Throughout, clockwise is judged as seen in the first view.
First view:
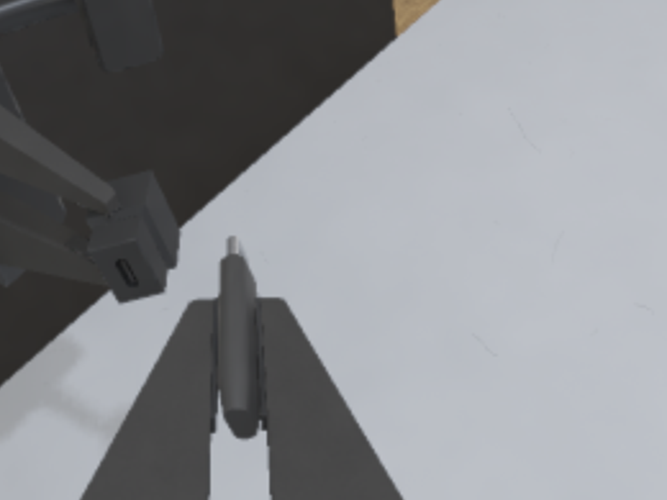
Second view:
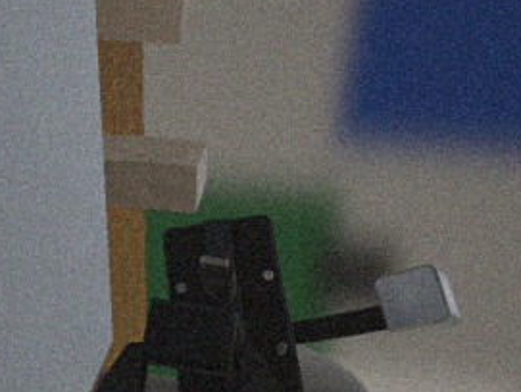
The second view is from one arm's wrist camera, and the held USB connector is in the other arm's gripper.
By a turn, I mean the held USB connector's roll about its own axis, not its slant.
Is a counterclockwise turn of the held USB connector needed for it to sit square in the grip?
No

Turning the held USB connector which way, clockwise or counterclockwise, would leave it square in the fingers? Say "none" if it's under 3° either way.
Clockwise

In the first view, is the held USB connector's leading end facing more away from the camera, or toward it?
Away
